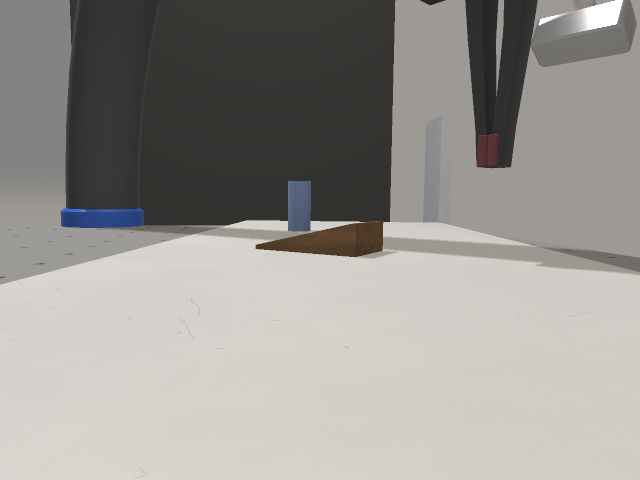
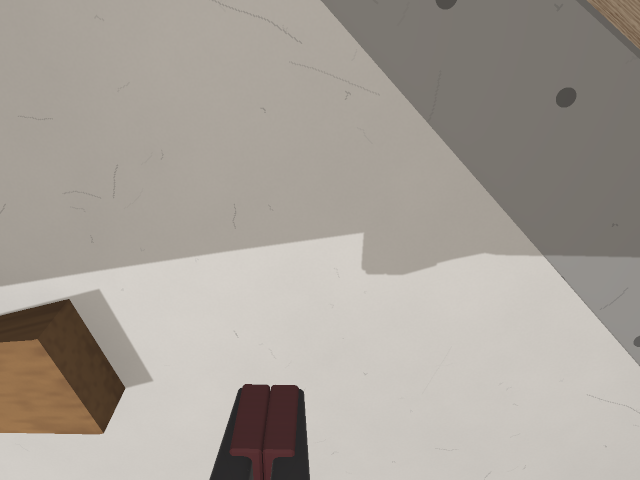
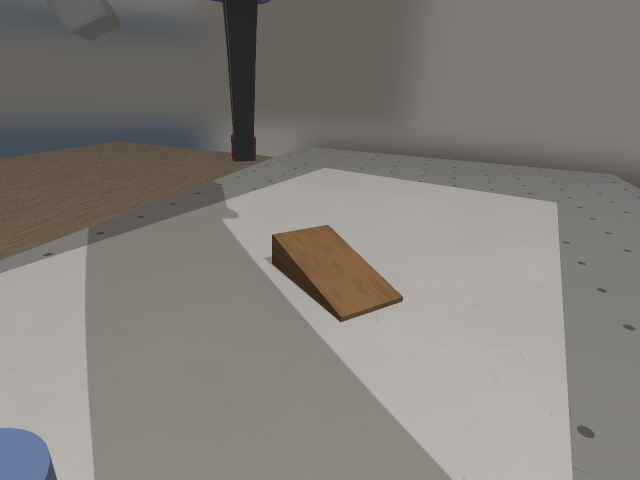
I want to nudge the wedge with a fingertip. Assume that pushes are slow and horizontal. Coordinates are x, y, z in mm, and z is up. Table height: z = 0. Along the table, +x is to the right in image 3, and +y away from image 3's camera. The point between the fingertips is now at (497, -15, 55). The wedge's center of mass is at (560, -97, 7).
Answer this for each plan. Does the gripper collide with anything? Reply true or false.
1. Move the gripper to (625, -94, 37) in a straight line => false
